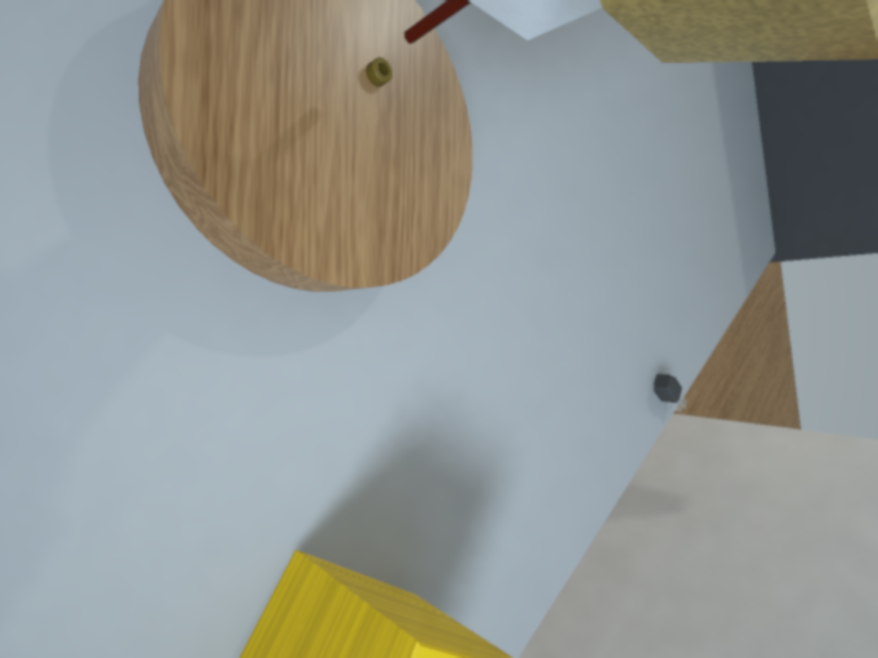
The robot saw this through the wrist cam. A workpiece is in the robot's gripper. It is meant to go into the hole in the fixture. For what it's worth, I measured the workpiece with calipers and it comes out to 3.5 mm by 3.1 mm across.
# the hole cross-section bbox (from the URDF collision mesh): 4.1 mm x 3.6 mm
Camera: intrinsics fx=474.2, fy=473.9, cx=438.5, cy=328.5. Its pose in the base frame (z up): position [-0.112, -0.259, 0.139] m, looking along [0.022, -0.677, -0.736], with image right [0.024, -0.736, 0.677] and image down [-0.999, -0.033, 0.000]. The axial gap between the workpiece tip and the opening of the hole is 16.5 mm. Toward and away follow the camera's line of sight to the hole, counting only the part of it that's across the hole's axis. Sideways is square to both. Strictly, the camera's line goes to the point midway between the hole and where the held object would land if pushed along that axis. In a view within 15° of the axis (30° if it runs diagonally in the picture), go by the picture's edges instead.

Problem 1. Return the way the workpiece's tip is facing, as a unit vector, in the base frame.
[0.00, 0.00, -1.00]
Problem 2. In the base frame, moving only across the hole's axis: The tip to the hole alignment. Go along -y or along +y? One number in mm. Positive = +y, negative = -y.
-4.1
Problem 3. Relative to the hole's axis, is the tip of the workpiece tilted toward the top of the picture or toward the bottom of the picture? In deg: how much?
0.0 degrees
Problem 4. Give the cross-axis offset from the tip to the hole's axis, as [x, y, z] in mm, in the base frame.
[0.1, -4.1, 0.0]
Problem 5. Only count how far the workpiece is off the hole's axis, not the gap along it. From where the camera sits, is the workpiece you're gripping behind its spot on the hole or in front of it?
In front
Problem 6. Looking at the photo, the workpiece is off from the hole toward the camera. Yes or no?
Yes
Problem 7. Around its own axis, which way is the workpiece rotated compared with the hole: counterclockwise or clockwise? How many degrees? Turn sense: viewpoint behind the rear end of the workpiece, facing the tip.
Unclear from this view: somewhere between 30.0 degrees clockwise and 7.0 degrees counterclockwise. I'd look again from closer, or from another side.
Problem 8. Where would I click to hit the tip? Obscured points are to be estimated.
[408, 37]
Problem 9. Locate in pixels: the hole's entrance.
[383, 69]
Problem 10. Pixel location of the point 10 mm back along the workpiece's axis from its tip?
[434, 19]
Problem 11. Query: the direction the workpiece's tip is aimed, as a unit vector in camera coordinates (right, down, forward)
[-0.68, 0.00, 0.74]
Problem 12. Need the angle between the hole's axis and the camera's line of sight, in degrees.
44.7
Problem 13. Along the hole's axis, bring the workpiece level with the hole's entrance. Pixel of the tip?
[372, 63]
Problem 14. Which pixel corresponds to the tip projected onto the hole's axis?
[420, 44]
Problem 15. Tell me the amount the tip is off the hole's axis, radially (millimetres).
4.1
